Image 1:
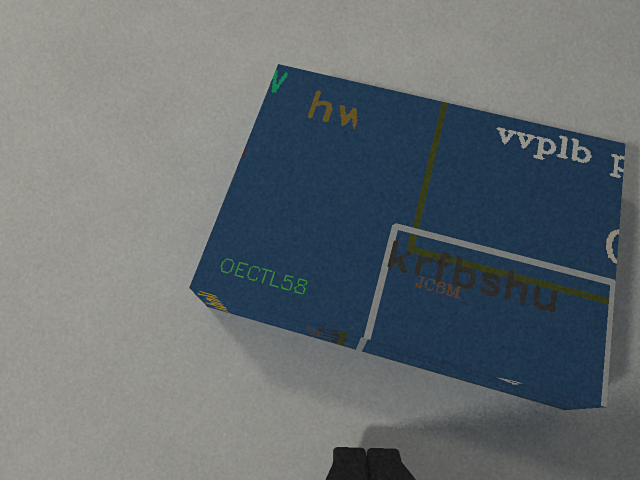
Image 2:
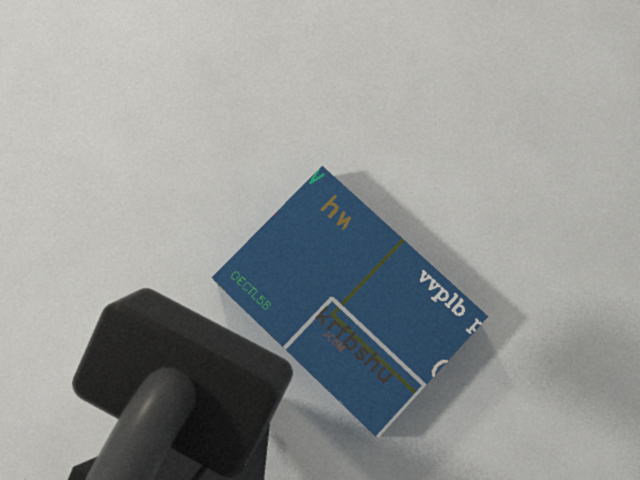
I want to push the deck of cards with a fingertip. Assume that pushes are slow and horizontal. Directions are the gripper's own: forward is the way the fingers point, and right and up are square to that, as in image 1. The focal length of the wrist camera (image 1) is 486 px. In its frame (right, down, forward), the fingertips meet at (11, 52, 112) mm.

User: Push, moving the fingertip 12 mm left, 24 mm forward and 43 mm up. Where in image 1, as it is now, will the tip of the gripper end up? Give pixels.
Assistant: (318, 262)

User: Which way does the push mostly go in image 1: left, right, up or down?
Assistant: up

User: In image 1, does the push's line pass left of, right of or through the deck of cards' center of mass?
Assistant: Left of it

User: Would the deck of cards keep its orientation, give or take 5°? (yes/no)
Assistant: no
